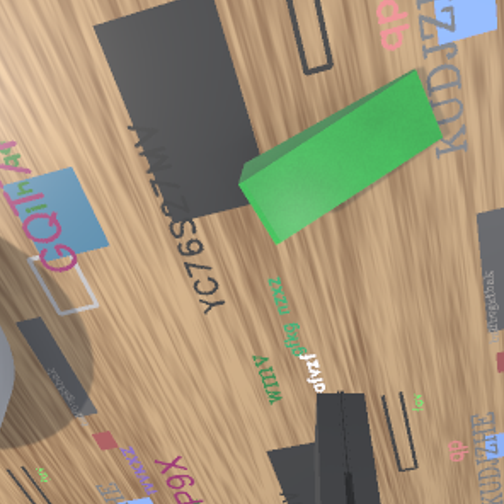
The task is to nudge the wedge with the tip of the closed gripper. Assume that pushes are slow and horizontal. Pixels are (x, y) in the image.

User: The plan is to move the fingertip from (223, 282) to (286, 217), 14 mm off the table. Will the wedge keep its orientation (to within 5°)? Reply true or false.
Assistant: true
